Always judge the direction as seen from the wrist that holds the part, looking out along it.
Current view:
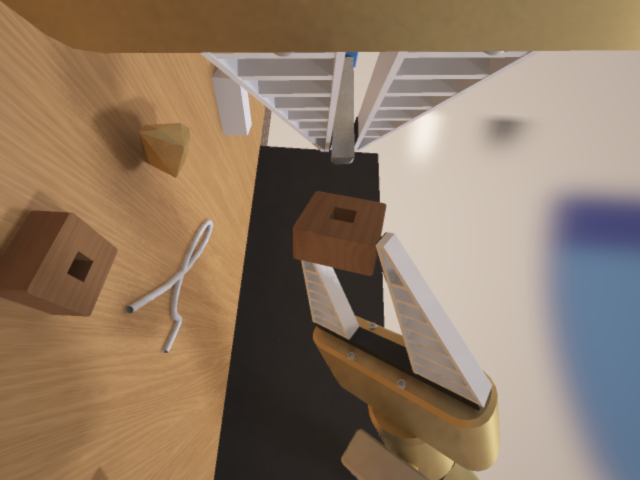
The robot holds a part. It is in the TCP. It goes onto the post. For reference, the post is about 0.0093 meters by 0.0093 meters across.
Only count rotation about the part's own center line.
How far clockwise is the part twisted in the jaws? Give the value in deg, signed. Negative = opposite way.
28

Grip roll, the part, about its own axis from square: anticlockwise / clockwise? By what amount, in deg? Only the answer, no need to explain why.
clockwise, 28 degrees

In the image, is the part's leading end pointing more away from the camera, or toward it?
toward
